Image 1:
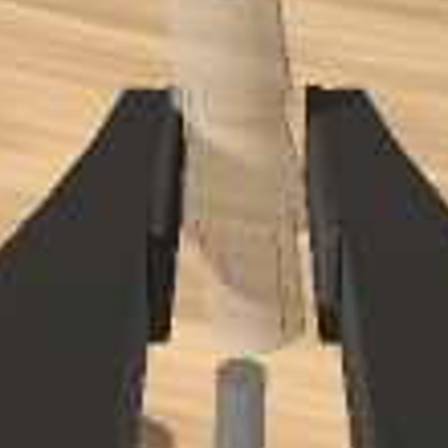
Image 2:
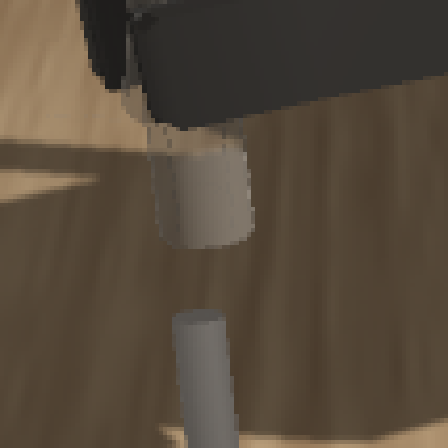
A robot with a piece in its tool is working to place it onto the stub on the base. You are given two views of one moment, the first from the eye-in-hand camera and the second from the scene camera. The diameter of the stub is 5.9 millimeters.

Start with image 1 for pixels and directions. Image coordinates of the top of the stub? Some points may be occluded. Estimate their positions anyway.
(240, 372)
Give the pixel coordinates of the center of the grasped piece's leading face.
(258, 329)
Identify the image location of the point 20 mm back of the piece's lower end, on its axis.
(242, 180)
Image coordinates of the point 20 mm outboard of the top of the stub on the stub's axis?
(244, 236)
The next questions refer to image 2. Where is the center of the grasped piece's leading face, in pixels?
(207, 232)
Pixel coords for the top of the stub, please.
(197, 316)
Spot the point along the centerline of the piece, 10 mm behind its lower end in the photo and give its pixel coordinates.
(196, 147)
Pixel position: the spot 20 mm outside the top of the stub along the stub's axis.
(177, 139)
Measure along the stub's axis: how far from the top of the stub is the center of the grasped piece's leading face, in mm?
8.7 mm
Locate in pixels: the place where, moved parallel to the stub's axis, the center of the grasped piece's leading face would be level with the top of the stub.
(215, 308)
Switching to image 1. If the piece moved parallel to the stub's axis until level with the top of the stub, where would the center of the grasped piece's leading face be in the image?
(256, 387)
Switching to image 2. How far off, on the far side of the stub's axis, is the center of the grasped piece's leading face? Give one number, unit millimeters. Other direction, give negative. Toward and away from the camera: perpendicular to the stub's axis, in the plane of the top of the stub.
2.6
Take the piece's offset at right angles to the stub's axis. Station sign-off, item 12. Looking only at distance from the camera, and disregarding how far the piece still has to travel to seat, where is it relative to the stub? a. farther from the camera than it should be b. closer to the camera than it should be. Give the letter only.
a
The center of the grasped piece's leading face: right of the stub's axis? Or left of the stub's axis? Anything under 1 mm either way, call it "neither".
Right
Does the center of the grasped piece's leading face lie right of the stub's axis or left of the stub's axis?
Right
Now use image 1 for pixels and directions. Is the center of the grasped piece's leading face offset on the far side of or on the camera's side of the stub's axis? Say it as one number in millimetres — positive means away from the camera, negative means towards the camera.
-2.8
